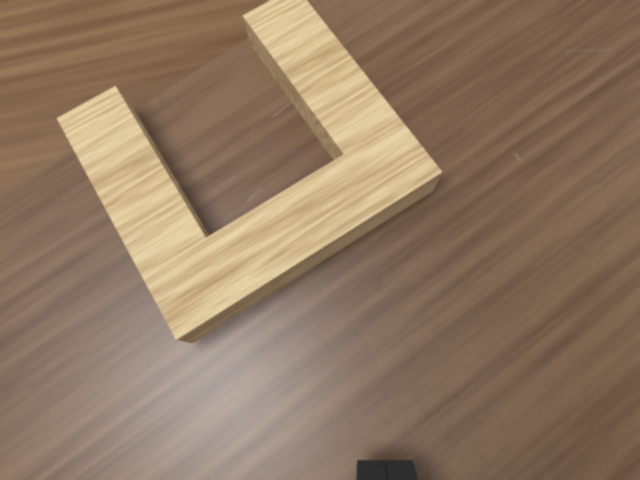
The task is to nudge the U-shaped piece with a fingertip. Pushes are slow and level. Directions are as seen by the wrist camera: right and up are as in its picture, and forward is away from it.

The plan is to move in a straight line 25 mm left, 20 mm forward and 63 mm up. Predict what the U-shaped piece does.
It slides along with almost no turn.

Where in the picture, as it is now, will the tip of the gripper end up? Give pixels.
(286, 219)

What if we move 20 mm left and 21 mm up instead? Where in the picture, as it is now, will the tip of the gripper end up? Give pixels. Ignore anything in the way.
(304, 388)
